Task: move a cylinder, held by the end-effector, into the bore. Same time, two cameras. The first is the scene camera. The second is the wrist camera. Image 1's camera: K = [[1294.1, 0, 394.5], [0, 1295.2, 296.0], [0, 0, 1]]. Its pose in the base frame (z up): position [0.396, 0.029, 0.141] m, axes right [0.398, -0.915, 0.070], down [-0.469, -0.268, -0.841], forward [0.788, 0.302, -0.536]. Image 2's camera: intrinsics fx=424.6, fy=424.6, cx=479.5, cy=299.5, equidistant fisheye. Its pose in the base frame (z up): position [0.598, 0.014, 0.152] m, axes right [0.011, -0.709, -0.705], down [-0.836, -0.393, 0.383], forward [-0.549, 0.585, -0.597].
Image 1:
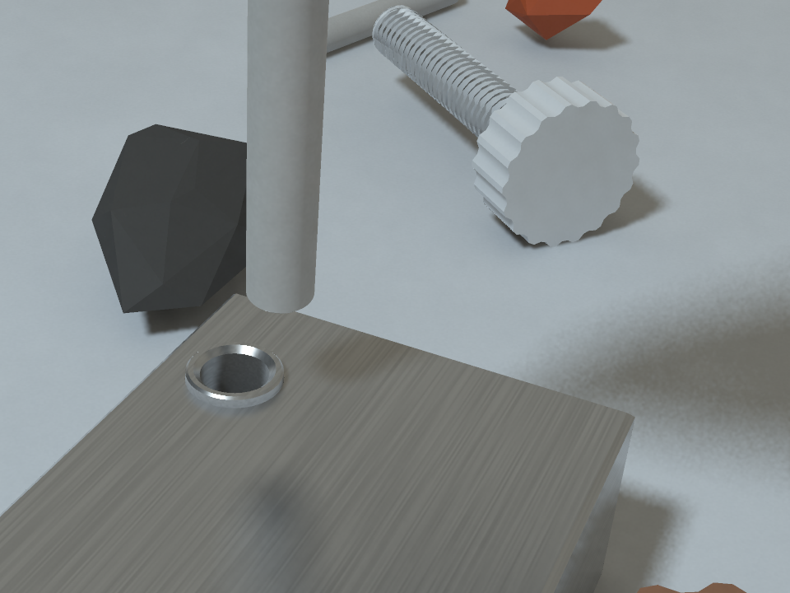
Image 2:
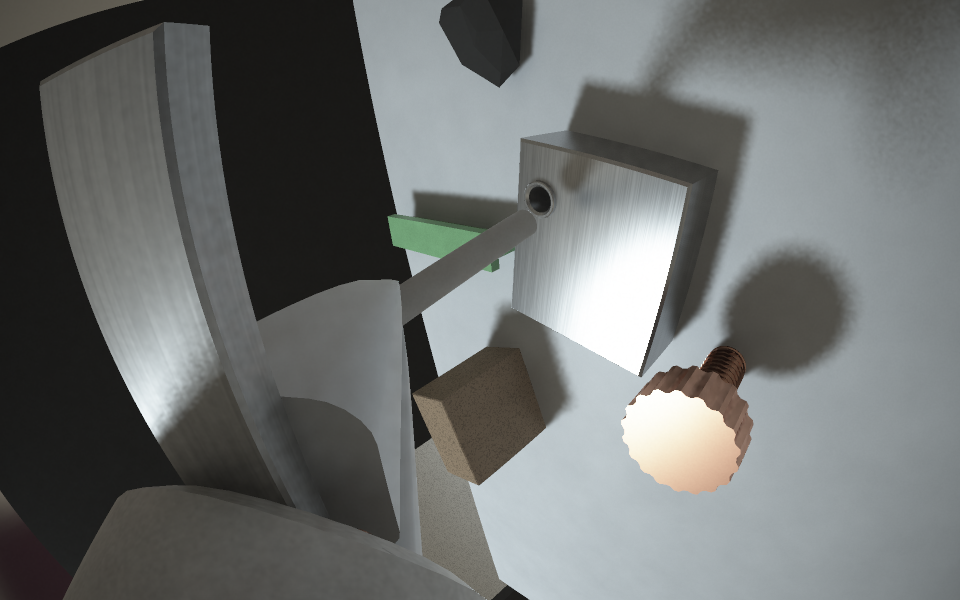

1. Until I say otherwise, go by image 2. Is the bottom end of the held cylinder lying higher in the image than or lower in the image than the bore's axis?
lower

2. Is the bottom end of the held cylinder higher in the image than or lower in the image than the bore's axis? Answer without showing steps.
lower

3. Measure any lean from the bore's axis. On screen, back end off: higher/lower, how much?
Lower, 7°

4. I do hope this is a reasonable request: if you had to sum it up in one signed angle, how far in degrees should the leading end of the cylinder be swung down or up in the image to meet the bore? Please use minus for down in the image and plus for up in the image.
-7°

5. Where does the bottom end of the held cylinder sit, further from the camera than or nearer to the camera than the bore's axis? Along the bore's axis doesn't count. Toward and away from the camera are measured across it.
nearer

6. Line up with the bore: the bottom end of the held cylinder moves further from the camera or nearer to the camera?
further
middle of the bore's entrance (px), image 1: (234, 368)
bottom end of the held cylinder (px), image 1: (280, 294)
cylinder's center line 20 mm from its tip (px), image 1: (283, 182)
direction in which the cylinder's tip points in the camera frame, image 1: [-0.08, 0.76, 0.64]
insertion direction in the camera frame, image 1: [-0.07, 0.84, 0.54]
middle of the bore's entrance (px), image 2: (538, 200)
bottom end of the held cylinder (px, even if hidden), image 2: (526, 221)
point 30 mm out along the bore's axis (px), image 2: (485, 219)
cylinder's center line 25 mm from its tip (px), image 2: (481, 251)
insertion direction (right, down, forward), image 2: [0.70, -0.38, 0.60]
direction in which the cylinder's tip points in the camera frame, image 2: [0.66, -0.50, 0.56]
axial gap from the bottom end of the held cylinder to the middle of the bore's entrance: 18 mm
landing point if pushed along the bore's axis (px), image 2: (554, 210)
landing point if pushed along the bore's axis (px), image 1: (277, 390)

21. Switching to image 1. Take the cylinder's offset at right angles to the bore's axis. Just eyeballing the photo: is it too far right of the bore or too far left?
It's too far right.

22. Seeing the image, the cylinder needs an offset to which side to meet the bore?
The left
